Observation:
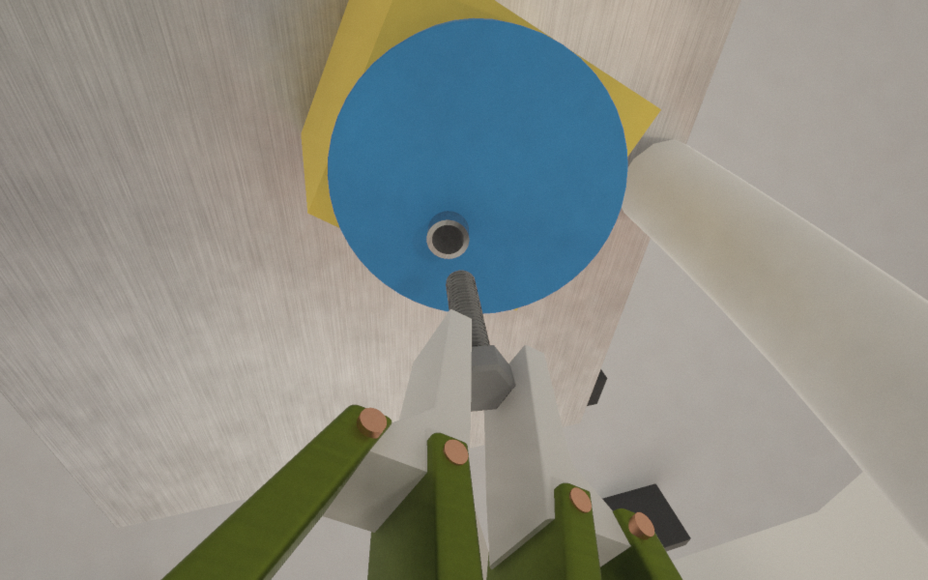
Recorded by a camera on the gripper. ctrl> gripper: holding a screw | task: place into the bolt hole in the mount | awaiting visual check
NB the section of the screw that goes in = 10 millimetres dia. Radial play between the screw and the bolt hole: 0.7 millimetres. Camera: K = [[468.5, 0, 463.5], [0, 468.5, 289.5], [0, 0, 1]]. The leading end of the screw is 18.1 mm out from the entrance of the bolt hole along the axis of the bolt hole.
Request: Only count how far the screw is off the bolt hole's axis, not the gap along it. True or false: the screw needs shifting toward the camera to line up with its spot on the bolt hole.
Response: True
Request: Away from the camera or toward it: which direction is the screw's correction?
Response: Toward the camera.
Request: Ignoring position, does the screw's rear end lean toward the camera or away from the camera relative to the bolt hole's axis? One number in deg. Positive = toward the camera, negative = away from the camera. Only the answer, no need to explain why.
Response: -3
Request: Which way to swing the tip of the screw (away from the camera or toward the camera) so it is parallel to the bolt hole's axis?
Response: Away
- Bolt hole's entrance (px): [447, 239]
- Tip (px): [460, 282]
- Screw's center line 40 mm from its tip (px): [475, 365]
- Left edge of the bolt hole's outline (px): [431, 239]
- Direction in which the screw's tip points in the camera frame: [-0.11, -0.56, 0.82]
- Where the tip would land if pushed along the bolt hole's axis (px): [460, 257]
